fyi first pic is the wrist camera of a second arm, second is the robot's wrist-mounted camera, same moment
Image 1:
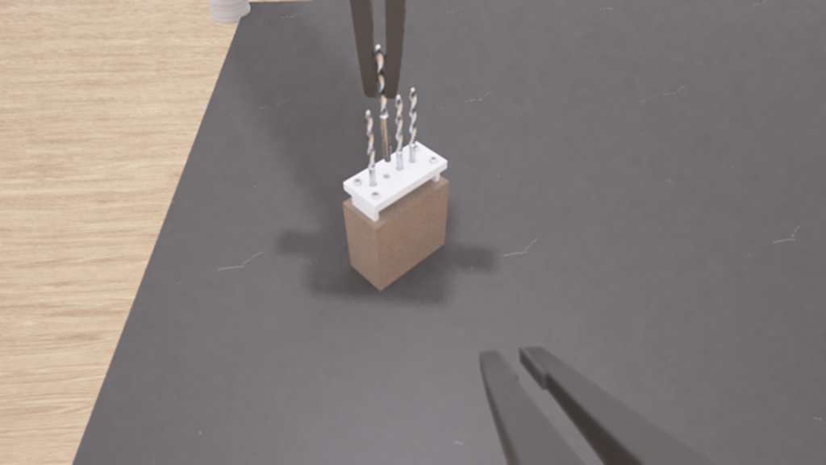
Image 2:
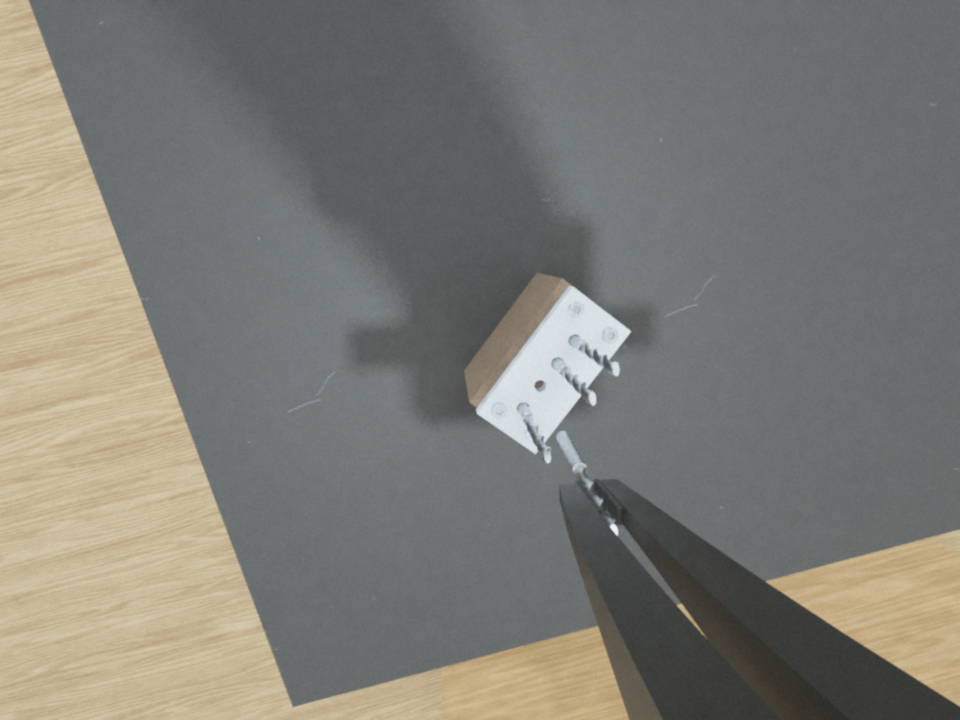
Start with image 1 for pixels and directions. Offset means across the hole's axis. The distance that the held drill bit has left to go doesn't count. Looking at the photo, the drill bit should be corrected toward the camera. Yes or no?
No

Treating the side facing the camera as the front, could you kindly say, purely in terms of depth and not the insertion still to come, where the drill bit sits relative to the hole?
In front of it

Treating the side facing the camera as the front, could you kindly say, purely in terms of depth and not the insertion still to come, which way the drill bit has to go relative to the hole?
Toward the back

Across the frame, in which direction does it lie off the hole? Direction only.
right

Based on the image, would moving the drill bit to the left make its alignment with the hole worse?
No

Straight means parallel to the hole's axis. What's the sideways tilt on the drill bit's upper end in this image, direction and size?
Left, 2°

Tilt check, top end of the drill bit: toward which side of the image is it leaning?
Left
